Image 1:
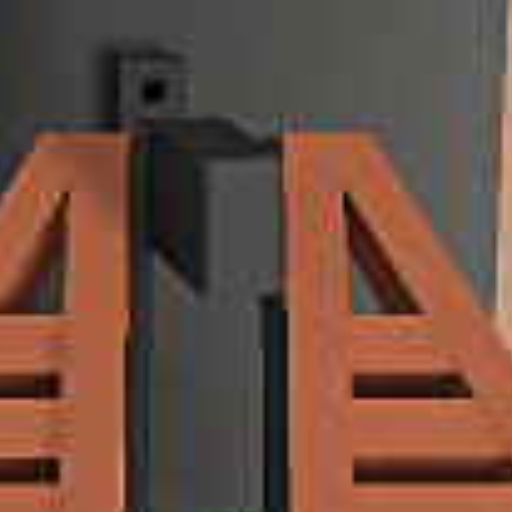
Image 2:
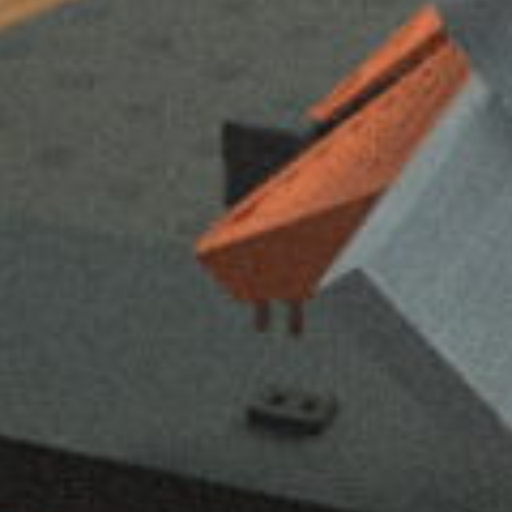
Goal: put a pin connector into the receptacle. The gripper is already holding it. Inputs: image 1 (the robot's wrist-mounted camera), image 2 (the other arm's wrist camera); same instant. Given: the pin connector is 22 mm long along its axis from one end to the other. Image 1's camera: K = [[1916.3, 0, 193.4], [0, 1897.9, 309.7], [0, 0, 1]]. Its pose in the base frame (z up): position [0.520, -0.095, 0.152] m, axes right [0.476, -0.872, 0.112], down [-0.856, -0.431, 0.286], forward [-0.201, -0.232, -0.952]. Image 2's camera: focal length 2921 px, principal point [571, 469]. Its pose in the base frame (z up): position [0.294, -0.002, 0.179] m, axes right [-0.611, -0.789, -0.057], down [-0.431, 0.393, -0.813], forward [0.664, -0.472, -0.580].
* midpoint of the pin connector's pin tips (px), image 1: [145, 151]
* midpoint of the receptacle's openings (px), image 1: [153, 116]
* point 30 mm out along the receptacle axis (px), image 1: [203, 218]
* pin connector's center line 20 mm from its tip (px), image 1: [235, 222]
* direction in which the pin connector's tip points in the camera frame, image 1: [-0.28, -0.28, 0.92]
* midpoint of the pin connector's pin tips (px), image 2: [279, 332]
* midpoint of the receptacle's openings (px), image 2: [291, 402]
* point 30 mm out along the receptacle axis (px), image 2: [254, 132]
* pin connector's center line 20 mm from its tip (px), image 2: [271, 134]
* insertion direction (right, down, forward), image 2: [0.06, 0.81, 0.58]
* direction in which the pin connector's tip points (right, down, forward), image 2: [-0.01, 0.89, 0.45]
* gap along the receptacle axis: 9 mm
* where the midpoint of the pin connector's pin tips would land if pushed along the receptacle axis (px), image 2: [290, 411]
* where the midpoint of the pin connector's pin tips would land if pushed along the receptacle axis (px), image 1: [134, 124]
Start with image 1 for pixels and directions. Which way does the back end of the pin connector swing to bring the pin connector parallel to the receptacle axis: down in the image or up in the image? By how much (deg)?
0°
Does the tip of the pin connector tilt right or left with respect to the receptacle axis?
left
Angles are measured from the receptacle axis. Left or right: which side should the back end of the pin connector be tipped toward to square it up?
Left
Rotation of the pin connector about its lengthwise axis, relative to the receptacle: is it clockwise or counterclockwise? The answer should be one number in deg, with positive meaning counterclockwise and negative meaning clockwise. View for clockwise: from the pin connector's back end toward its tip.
0
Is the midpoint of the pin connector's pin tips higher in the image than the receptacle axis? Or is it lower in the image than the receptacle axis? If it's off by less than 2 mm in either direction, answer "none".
none
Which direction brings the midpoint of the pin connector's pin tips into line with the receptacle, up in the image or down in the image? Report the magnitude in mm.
up, 1 mm
